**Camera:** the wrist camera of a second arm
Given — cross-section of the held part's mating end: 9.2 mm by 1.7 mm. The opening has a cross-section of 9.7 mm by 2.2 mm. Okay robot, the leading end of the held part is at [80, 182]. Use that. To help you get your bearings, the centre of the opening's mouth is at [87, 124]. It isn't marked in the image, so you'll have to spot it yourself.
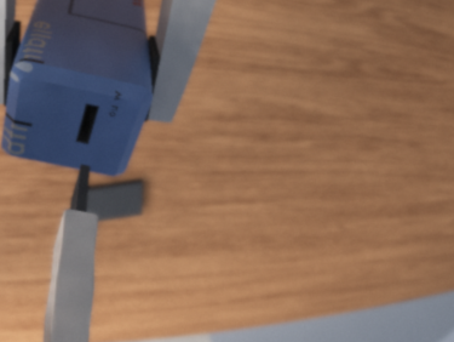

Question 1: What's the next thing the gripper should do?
It's lined up and straight, so guide it straight in.
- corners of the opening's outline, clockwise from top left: [87, 104], [97, 107], [87, 143], [77, 141]
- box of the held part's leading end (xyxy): [71, 164, 89, 199]
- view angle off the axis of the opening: 38 deg
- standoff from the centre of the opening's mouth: 16.6 mm
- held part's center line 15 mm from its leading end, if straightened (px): [73, 248]
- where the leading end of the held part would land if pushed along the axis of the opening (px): [86, 124]
